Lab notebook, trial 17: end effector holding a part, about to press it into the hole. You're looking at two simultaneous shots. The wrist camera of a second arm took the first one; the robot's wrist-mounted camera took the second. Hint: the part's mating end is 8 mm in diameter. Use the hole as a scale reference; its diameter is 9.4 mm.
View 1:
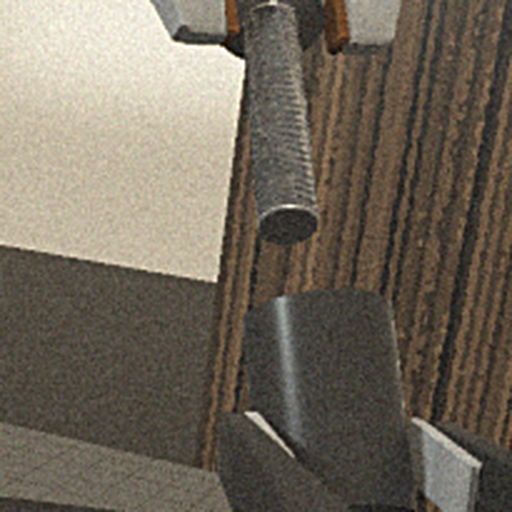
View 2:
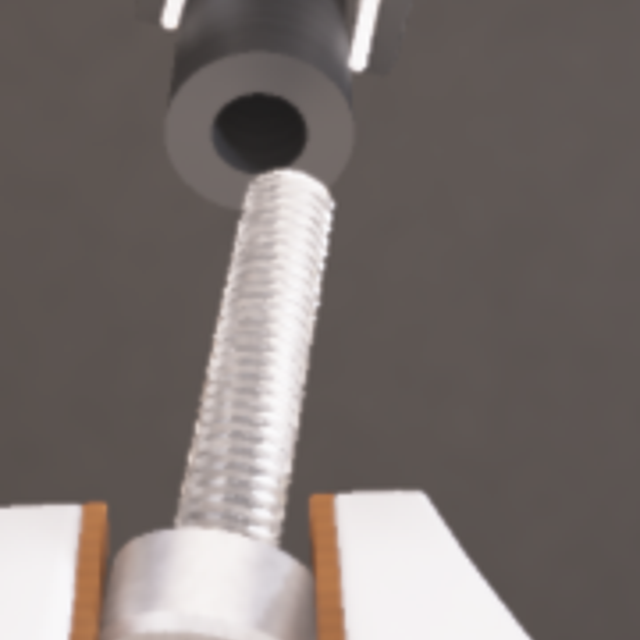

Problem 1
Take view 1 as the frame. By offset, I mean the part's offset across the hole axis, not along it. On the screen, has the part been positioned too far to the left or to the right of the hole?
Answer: It has been positioned too far to the left.
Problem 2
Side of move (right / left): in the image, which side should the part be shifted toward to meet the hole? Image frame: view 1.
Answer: Right
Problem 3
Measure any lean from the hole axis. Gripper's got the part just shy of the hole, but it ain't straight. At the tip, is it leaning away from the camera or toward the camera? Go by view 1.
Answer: Toward
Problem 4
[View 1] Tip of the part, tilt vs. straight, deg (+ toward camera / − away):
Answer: 16°
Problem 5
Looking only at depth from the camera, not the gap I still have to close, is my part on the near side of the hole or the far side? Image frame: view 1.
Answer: It's on the near side.
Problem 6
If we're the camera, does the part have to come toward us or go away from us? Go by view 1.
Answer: away from us
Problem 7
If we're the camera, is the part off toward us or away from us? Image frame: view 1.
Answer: toward us
